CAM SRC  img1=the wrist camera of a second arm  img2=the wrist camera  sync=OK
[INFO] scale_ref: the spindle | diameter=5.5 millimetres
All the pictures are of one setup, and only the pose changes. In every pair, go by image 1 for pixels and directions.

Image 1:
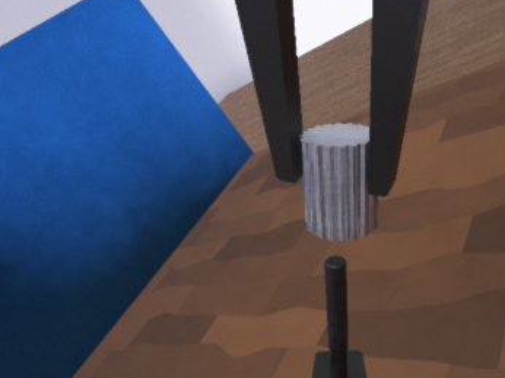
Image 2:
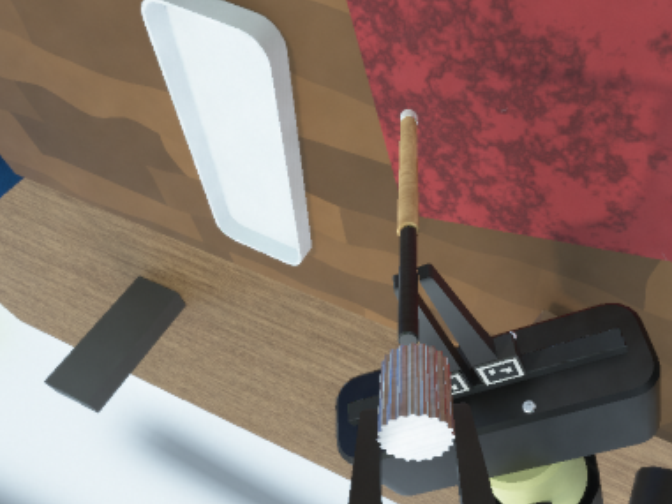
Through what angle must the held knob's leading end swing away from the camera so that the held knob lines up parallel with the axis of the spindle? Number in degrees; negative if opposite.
0

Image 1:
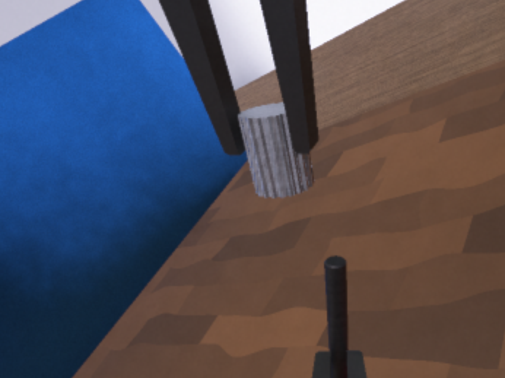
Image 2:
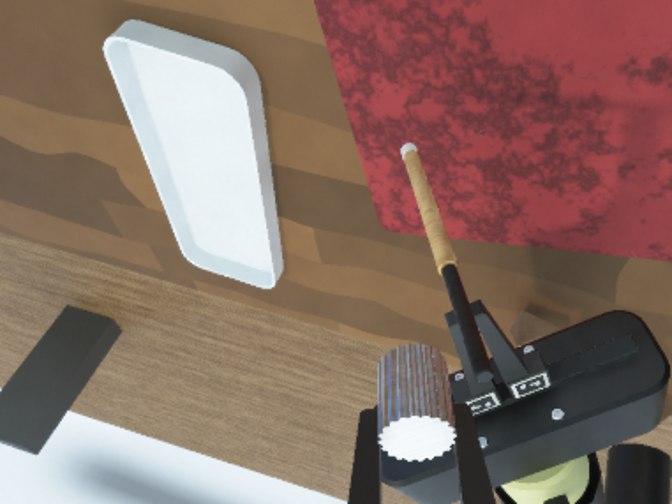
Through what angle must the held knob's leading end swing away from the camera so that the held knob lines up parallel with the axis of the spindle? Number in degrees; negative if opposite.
3

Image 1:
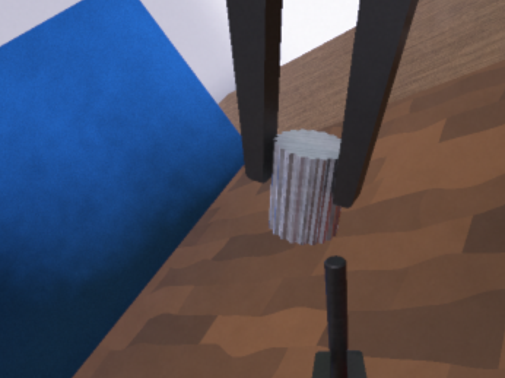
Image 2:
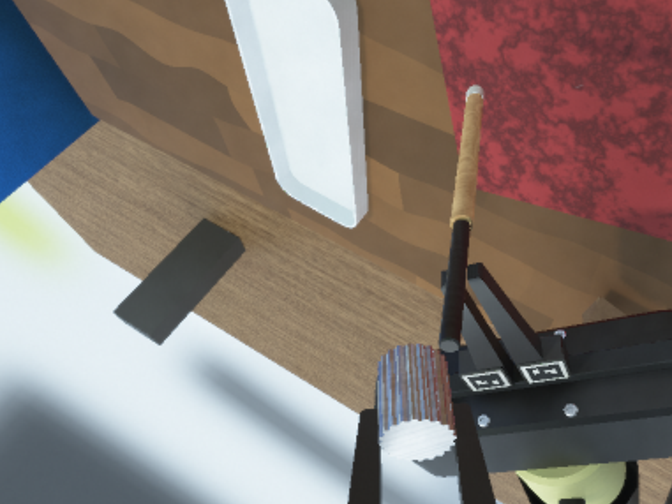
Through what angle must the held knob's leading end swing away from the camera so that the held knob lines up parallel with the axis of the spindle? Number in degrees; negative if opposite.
-4

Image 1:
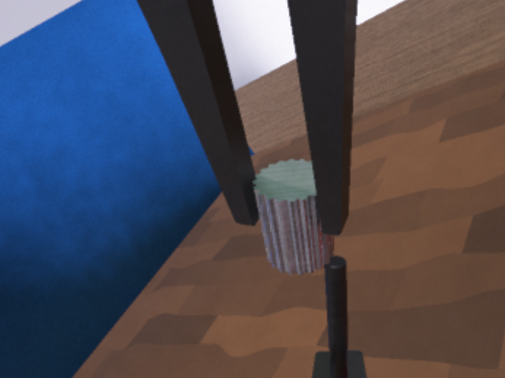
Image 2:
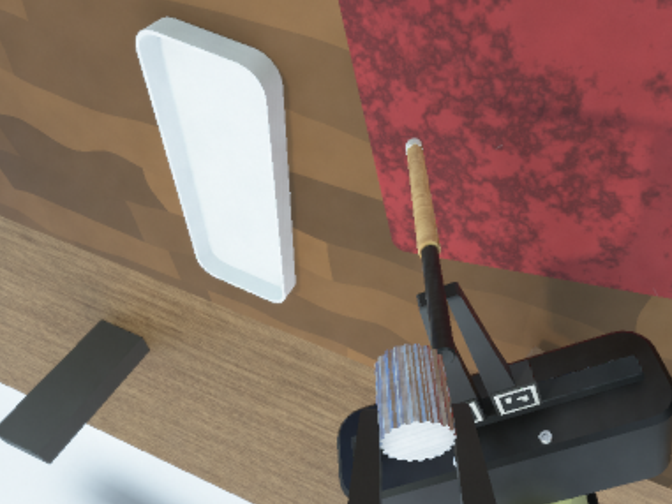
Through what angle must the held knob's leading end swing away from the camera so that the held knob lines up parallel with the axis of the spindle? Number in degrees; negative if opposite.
-10

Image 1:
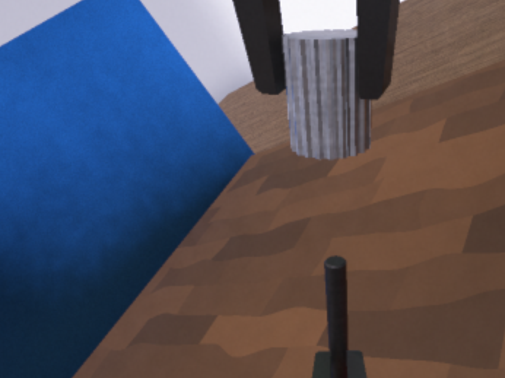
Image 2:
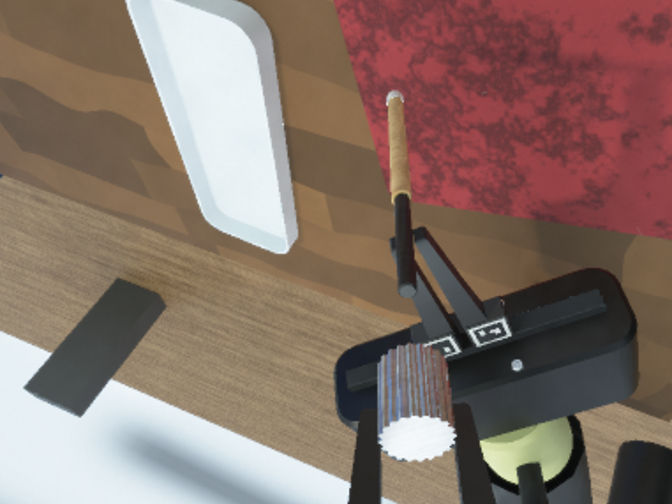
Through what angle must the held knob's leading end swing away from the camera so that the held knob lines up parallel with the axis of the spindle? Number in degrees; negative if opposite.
0

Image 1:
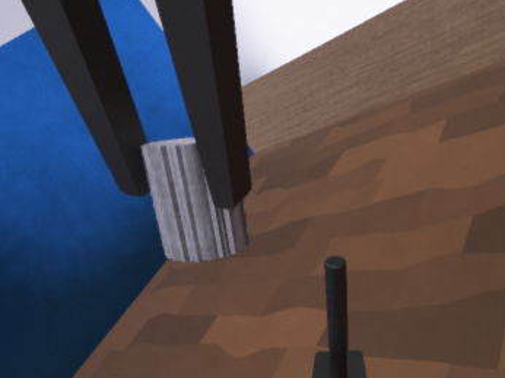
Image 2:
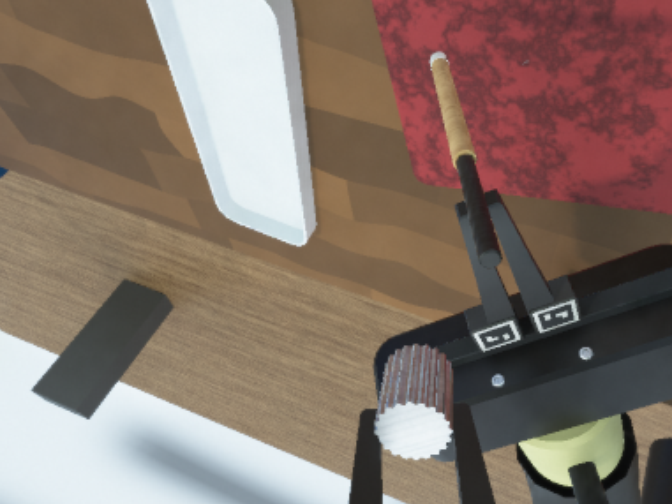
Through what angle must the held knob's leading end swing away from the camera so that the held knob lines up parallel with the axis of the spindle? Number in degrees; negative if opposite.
12
